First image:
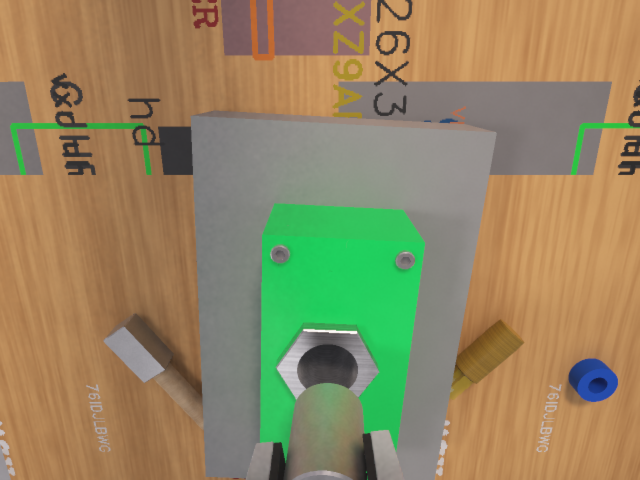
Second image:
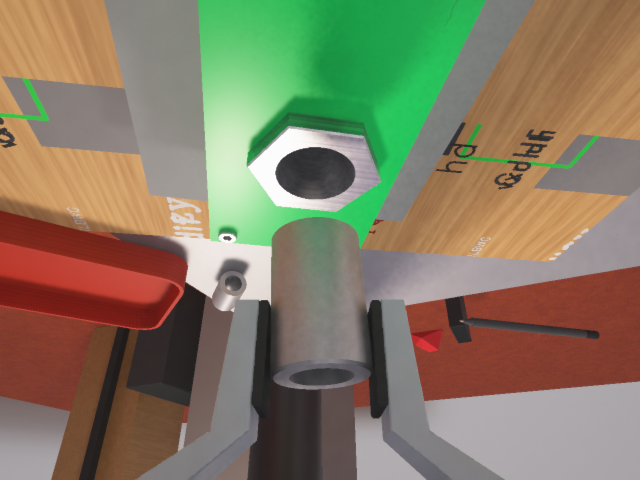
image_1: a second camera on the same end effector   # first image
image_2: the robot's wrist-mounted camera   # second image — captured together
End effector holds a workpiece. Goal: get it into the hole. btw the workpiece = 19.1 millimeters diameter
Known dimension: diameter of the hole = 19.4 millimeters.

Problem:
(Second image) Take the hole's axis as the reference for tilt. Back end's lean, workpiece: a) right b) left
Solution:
a
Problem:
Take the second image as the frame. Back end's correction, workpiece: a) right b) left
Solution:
b
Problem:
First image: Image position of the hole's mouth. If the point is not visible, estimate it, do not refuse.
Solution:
(327, 370)
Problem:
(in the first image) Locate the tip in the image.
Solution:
(328, 411)
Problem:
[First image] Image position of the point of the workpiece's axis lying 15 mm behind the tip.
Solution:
(326, 454)
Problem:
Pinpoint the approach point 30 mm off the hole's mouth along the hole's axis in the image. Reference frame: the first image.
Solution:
(329, 442)
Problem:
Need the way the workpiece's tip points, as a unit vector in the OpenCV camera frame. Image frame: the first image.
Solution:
[0.05, -0.33, 0.94]
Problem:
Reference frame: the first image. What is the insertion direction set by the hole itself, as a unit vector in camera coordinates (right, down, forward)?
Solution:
[0.00, -0.33, 0.94]
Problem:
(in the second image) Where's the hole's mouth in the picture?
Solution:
(315, 175)
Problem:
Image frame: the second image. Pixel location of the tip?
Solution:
(315, 241)
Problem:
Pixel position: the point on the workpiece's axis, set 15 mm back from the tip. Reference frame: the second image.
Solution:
(318, 305)
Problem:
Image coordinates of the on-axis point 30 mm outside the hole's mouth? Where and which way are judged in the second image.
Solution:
(314, 287)
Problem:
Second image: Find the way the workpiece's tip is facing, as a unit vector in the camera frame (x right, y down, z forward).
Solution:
[-0.05, -0.85, 0.53]
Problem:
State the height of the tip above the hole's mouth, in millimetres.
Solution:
18.8
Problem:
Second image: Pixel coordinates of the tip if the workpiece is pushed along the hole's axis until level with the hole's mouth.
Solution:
(315, 175)
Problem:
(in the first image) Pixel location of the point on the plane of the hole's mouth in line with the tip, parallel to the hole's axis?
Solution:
(327, 370)
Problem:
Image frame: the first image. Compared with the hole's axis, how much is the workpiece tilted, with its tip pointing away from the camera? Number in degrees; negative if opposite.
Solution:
0
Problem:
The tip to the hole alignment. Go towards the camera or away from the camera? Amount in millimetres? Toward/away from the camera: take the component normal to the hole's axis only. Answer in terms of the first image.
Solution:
0.1 mm away
